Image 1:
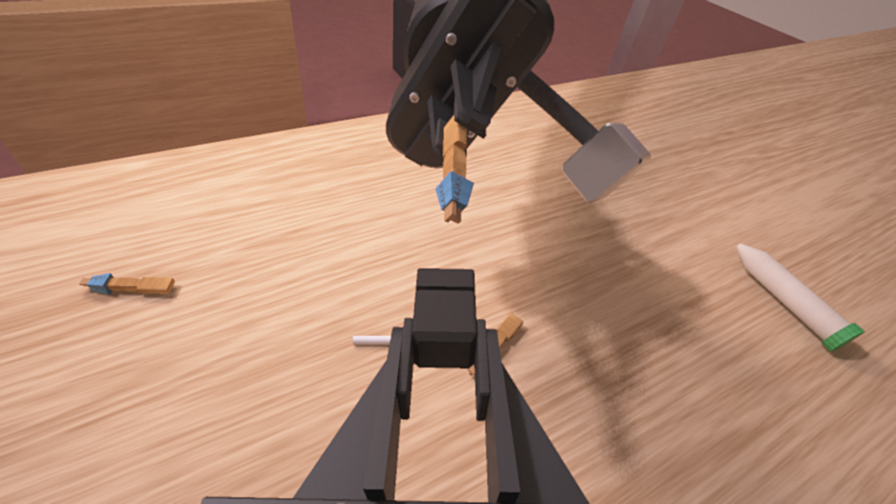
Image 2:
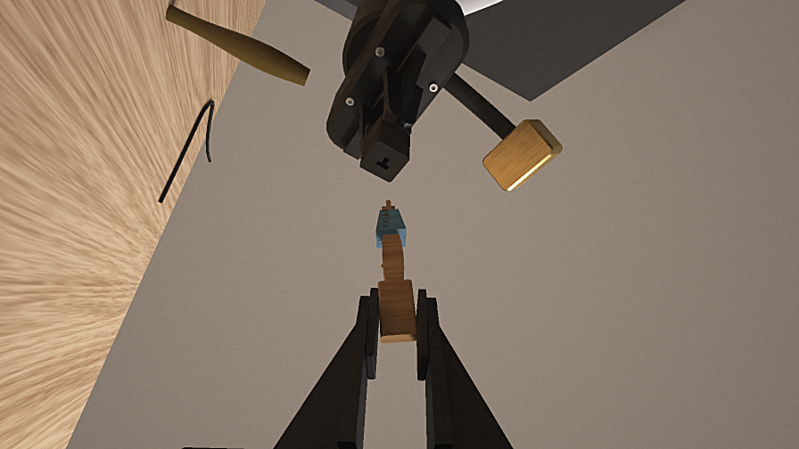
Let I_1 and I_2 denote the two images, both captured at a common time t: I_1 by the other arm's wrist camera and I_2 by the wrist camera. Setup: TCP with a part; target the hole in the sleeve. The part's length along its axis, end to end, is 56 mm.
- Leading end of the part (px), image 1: (454, 220)
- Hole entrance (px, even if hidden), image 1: (445, 287)
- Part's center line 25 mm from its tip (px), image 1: (454, 172)
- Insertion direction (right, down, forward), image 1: [-0.02, 0.71, -0.71]
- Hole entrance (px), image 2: (384, 162)
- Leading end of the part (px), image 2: (388, 204)
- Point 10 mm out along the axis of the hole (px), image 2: (382, 176)
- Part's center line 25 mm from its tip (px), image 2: (392, 255)
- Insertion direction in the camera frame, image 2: [0.04, -0.71, 0.71]
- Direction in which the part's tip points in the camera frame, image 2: [-0.07, -0.75, 0.65]
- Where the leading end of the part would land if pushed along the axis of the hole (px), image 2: (391, 161)
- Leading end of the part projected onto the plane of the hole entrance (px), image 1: (454, 282)

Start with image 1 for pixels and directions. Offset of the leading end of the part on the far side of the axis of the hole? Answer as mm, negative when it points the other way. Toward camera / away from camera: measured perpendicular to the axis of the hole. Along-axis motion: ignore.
-2.3

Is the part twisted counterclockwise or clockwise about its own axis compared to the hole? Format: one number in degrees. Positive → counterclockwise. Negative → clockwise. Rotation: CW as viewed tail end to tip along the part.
+32

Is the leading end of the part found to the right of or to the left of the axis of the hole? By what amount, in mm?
2.6 mm right

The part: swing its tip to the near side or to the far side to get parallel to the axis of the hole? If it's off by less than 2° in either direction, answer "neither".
Near side

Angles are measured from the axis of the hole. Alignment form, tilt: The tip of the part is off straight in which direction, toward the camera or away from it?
The tip is off straight by 8° away from the camera.
